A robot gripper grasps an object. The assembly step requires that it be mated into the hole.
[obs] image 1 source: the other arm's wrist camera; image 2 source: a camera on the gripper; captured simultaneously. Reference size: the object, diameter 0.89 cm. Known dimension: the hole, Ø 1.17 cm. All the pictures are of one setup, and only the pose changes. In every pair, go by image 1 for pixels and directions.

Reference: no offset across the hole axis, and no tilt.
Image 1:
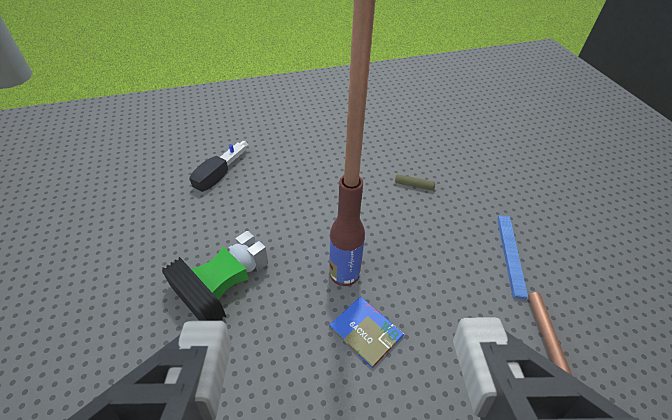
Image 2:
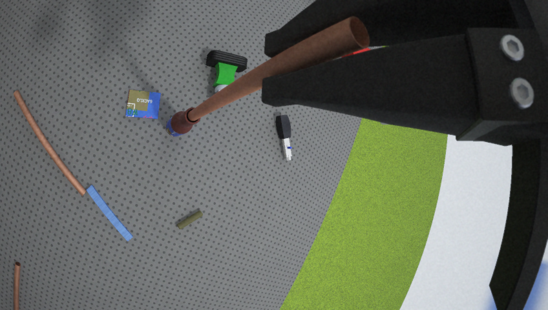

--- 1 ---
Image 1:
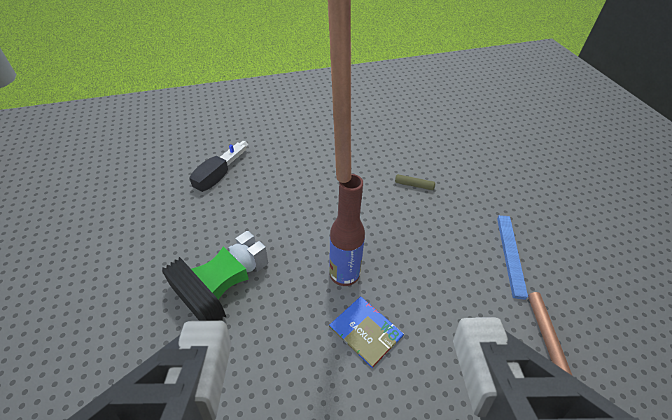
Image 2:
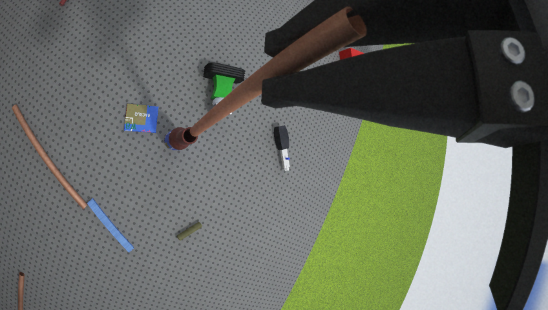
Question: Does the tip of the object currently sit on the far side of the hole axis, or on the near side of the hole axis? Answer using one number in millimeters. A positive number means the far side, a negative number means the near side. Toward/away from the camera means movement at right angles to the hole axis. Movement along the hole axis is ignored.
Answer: -0.7
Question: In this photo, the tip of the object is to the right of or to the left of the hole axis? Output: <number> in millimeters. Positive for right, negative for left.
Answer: -4.6
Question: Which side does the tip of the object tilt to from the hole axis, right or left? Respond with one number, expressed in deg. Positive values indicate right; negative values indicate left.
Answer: 3
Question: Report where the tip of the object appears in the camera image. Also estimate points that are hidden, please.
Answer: (343,177)
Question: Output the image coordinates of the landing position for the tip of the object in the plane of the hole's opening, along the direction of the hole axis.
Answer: (343,181)
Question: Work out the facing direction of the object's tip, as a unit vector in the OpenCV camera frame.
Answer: [0.03, 0.60, 0.80]
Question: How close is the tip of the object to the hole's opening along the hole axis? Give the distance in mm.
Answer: 4.0 mm

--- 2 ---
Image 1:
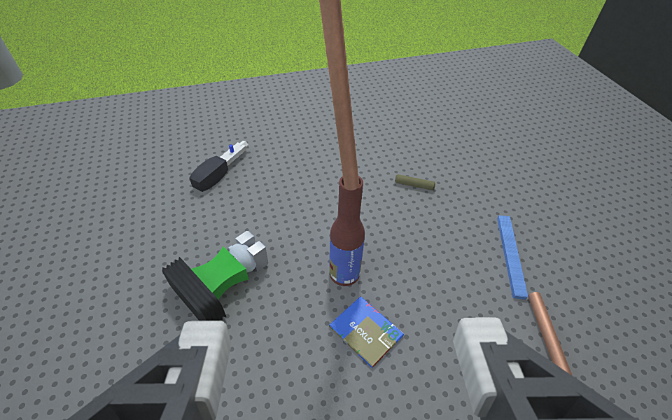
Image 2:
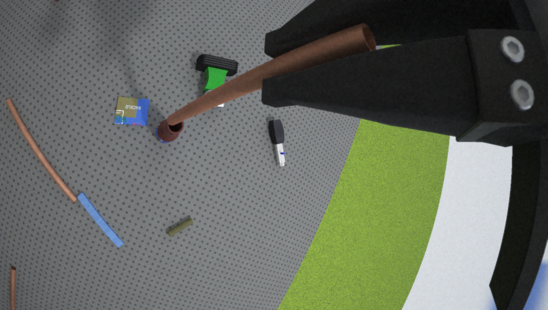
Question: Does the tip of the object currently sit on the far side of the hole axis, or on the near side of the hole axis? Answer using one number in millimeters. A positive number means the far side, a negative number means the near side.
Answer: -5.1
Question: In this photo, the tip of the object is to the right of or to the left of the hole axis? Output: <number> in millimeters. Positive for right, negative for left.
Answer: 0.4
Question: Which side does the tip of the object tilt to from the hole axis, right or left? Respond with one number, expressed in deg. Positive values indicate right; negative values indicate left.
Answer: 8
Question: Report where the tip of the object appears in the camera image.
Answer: (351,185)
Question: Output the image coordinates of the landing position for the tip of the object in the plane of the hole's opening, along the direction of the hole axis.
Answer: (351,187)
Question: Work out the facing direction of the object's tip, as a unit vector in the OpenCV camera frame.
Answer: [0.12, 0.72, 0.68]
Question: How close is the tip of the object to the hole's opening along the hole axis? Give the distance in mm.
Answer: 2.0 mm

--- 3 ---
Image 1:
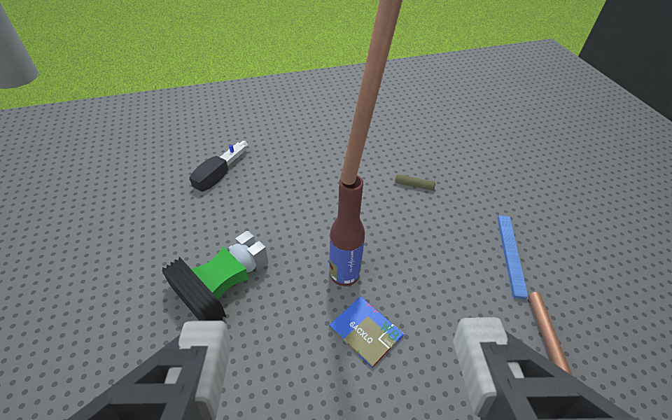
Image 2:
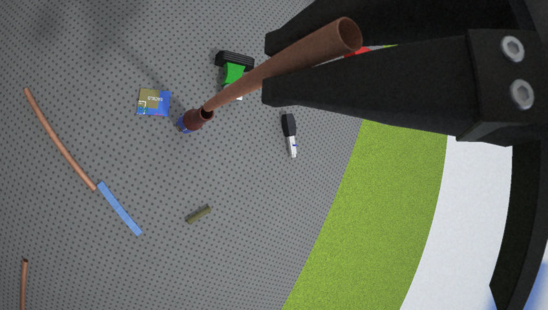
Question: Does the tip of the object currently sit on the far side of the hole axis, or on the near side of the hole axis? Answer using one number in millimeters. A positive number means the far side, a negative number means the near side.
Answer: -3.8
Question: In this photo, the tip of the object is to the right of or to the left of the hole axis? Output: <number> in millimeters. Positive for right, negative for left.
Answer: -2.1
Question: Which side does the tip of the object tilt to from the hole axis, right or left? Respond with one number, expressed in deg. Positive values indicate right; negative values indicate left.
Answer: -7
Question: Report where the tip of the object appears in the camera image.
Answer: (347,179)
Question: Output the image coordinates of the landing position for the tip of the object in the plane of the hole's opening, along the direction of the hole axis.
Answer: (347,185)
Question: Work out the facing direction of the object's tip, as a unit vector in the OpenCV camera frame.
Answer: [-0.15, 0.65, 0.75]
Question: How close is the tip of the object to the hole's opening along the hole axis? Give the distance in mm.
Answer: 5.5 mm

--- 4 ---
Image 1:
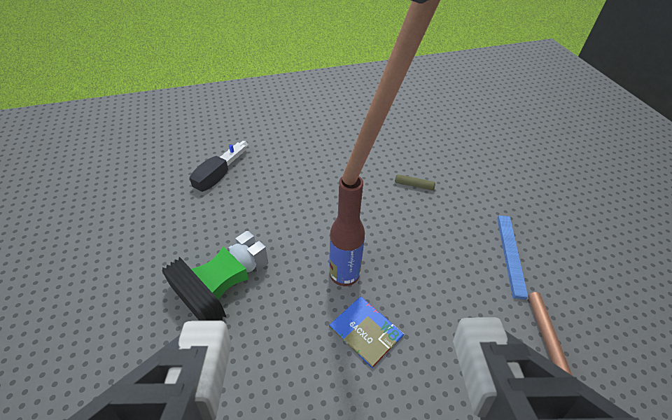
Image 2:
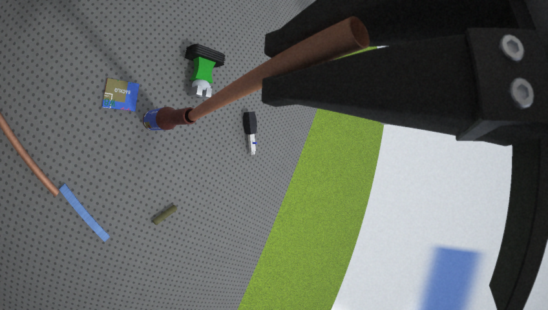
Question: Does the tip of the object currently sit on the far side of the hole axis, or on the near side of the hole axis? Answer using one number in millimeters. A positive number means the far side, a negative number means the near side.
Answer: 0.9
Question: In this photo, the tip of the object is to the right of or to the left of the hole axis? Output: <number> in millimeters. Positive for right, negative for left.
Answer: -1.3
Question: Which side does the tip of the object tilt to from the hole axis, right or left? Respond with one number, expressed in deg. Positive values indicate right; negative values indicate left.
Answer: -11
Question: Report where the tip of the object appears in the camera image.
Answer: (349,178)
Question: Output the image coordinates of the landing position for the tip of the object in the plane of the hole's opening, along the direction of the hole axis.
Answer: (349,180)
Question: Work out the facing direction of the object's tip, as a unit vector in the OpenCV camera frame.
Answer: [-0.19, 0.45, 0.87]
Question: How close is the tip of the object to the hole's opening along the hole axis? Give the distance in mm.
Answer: 1.5 mm
